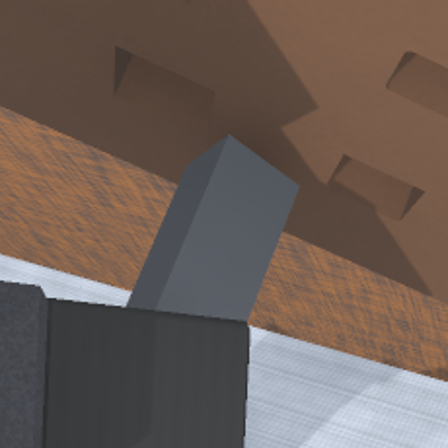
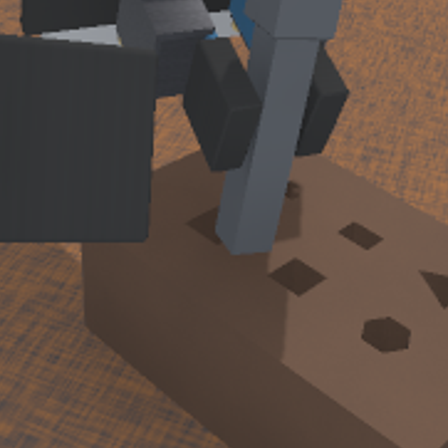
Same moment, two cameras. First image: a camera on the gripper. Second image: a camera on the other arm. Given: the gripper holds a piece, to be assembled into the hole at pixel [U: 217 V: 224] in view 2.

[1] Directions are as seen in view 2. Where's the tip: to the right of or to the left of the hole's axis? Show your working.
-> Tip at [242, 241], hole at [217, 224]
Gap along the axis ≈ 3.6 mm
Pushed straight in, it lands at [241, 252]
Its miss has a component of 26.1 px to the right
Scale that way ≈ 3.94 px/mm
Offset = 26.1 / 3.94 = 6.6 mm
So: Right
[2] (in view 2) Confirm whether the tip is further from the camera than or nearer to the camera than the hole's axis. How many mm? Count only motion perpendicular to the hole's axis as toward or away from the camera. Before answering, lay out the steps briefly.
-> View 2: tip at [242, 241], hole at [217, 224]
View 1: tip at [242, 175], hole at [162, 94]
Let g be the gap along the axis, d the offset away from view 2's camera, and s the offset to the right in view 2
s ≈ 6.6 mm
In view 2 it looks -3.6 mm out along the axis: 0.8 g + 0.59 d - 0.01 s = -3.6
In view 1 it looks 4.1 mm out along the axis: 0.91 g - 0.27 d - 0.33 s = 4.1
Solving: g = 3.7 mm, d = -10.9 mm
So: Nearer, 10.9 mm
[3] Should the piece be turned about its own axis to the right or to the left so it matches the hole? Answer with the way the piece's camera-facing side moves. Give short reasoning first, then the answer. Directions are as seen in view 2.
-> Across its tip, its midline runs from [223, 242] to [262, 239]
Matched to the hole, that would run from [227, 247] to [257, 235]
So it's rolled about 21° to the left
So: Right
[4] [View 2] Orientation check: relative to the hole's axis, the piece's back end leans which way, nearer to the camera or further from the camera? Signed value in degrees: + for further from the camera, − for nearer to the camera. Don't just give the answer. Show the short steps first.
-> Tip at [242, 241]
50 mm back along its center line: [283, 51]
If it were straight, that would be at [259, 57]
The difference has a component of 10.1 px further from the camera
At about 1.94 px/mm, that's 10.1 / 1.94 = 5.2 mm
Its back end leans asin(5.2 / 50) = 6° that way, so its tip points nearer to the camera
So: +6
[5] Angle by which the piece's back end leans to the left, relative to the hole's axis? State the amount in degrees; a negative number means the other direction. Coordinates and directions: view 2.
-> -6
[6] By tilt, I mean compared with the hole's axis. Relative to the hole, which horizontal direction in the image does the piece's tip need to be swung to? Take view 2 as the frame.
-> Right
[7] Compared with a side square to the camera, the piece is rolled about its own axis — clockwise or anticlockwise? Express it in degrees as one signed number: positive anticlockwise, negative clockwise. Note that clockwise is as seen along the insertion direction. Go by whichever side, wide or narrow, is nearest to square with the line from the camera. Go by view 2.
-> +31
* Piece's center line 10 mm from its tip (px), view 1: [214, 243]
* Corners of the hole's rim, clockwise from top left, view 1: [114, 45], [215, 91], [205, 137], [114, 96]
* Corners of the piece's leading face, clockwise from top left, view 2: [214, 231], [252, 228], [271, 251], [232, 255]
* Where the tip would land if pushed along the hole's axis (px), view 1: [252, 149]
